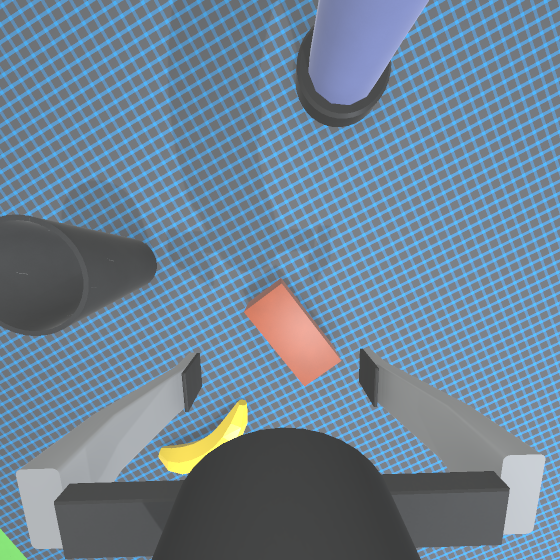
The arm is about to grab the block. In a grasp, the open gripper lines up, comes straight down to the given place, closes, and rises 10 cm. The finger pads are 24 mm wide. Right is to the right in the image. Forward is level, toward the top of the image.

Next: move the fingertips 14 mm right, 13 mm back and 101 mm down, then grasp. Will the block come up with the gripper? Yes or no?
Yes

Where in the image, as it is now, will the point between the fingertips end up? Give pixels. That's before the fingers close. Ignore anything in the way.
(292, 330)

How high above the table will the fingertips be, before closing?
21 mm
